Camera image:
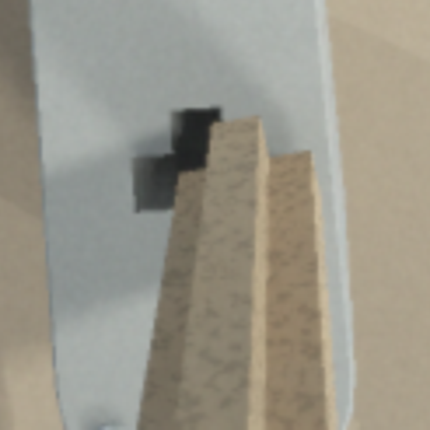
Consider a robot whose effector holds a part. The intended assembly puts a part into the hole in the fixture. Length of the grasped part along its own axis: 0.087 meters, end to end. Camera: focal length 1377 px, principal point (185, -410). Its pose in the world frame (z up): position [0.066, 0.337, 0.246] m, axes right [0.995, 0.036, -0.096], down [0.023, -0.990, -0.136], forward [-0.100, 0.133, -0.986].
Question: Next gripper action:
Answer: Swing the part's back end 3.4° left and 6.8° toward the camera, pivoting on its tip. Twist it 6.4° clockwise, as seen from its back end. Shift the part 4.6 mm left and 1.4 mm away from the camera. Then guide it straight in.
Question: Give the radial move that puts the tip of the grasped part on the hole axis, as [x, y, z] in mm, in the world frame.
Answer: [-4.8, -0.4, 0.0]
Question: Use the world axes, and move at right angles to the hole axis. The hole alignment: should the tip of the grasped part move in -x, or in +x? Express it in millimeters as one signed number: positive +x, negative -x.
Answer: -4.8
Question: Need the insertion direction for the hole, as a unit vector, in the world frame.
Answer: [0.00, 0.00, -1.00]
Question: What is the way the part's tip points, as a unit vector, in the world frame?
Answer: [-0.03, 0.13, -0.99]
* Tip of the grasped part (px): (250, 185)
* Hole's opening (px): (201, 180)
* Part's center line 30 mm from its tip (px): (241, 359)
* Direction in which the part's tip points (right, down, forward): [0.07, 0.01, 1.00]
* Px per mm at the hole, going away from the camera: 10.8
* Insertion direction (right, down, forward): [0.10, 0.14, 0.99]
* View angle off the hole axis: 16.1°
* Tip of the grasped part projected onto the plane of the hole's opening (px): (251, 179)
